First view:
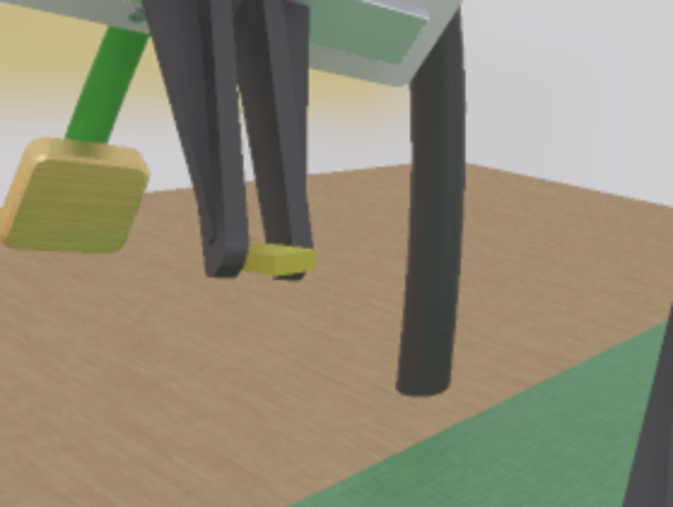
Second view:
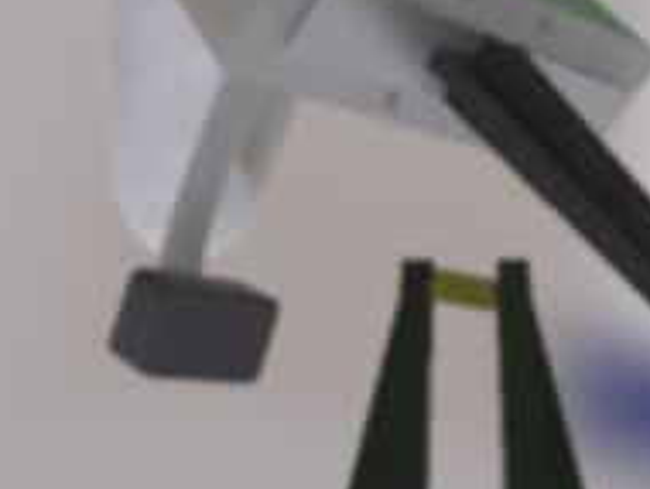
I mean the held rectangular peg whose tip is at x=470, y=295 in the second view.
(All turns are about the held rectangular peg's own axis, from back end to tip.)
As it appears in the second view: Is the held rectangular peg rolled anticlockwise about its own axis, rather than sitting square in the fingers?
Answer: no
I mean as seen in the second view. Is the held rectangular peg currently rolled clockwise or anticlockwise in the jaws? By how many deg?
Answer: clockwise, 11°
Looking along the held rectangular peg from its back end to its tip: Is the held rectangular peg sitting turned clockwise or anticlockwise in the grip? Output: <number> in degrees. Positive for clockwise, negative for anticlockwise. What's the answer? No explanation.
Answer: +11
